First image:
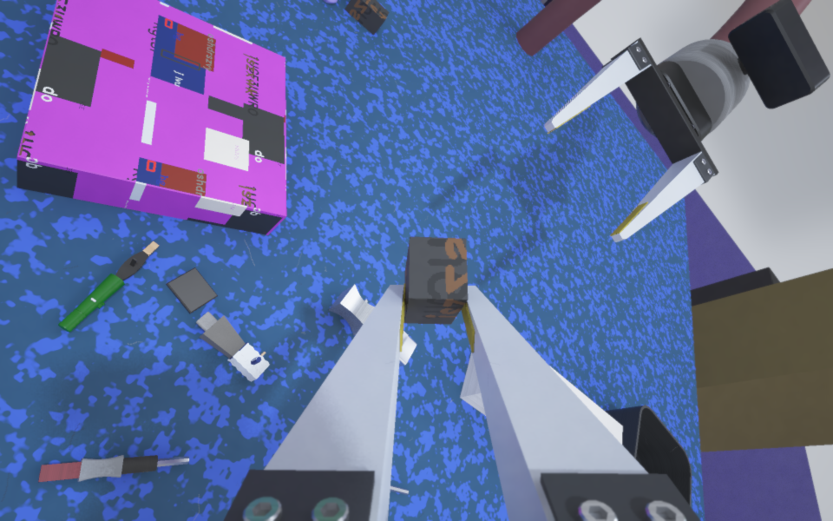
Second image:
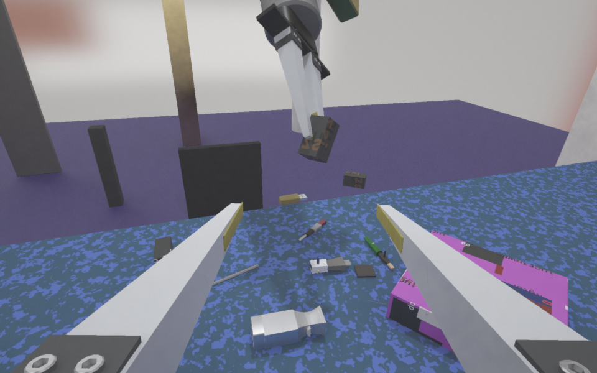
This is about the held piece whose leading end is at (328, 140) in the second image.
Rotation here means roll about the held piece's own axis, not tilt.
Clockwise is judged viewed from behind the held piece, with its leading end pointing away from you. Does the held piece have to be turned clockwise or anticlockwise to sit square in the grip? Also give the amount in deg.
anticlockwise, 4°
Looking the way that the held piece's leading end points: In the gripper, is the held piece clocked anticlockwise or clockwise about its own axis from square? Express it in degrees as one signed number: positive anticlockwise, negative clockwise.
-4
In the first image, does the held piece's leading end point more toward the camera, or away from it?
away
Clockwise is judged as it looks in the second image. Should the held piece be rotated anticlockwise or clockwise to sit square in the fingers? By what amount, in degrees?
clockwise, 4°
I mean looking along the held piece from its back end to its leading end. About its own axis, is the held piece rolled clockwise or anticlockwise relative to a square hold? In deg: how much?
clockwise, 4°
